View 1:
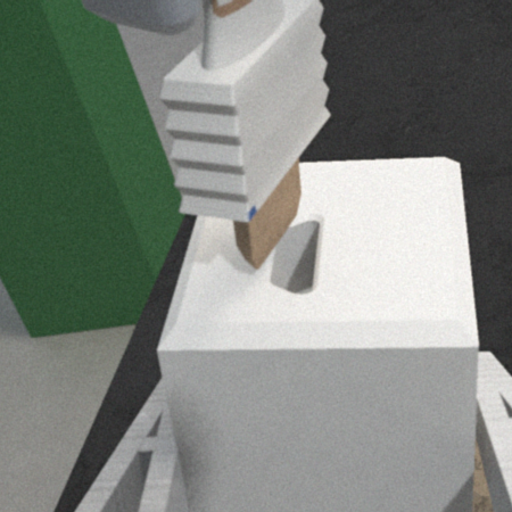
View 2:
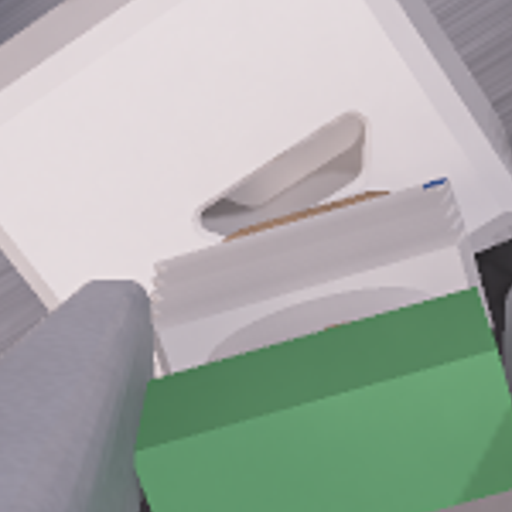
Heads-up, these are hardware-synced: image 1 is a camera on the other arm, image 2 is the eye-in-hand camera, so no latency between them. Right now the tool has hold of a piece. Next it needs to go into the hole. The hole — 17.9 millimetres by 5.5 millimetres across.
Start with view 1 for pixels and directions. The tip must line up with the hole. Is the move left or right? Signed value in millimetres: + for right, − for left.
3.2
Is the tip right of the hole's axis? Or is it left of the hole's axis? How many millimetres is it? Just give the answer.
Left, 3.2 mm
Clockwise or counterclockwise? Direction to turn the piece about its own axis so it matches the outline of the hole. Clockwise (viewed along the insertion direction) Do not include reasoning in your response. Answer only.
Counterclockwise
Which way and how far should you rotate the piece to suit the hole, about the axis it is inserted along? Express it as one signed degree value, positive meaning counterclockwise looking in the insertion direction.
+17°
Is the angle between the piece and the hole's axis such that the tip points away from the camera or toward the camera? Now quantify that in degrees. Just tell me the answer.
Away, 2°
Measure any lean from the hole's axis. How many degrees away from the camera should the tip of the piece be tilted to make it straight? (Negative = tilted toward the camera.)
-2°
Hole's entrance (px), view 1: [294, 251]
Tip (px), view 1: [268, 240]
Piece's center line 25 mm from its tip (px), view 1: [246, 52]
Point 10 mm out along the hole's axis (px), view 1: [288, 182]
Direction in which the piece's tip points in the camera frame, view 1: [0.11, 0.78, 0.61]
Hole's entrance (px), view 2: [290, 189]
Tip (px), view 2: [310, 223]
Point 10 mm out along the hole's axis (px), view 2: [289, 226]
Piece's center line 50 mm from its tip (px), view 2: [333, 465]
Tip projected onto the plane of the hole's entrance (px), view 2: [309, 217]
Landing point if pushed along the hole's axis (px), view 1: [269, 252]
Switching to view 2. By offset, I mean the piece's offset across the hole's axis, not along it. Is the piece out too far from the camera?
Yes
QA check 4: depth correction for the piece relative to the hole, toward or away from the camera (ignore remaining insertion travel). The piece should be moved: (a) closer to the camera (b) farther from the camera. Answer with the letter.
a
